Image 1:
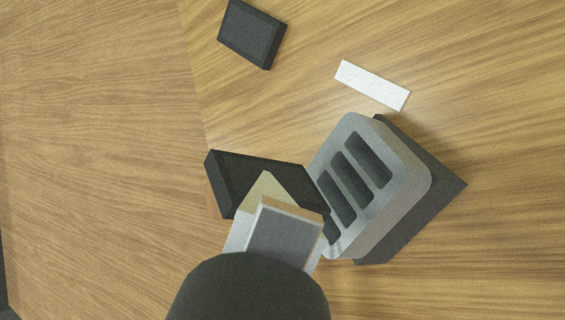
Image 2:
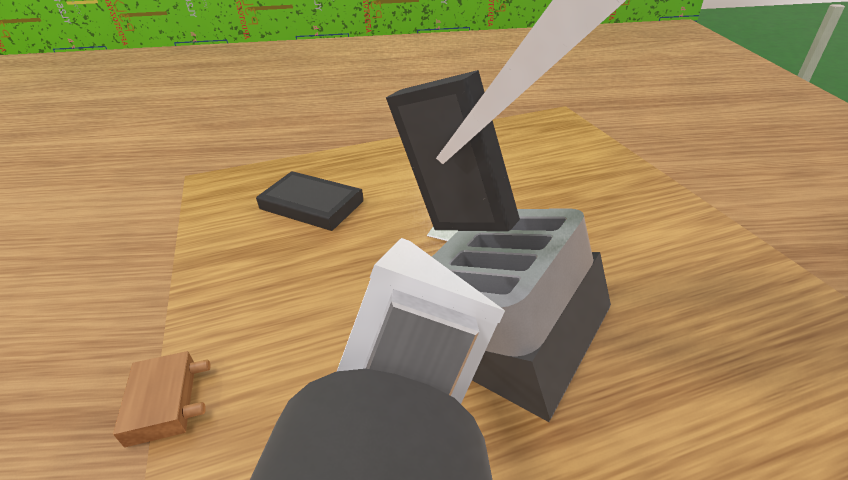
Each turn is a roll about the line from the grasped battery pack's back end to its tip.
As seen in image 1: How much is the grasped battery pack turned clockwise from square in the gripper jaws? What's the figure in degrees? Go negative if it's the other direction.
17

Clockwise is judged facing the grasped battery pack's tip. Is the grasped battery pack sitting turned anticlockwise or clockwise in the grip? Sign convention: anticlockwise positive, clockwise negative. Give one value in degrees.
17

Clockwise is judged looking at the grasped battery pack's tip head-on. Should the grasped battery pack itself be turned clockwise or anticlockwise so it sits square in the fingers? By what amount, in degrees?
clockwise, 17°

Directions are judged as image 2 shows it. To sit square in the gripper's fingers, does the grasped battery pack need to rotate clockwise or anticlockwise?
anticlockwise
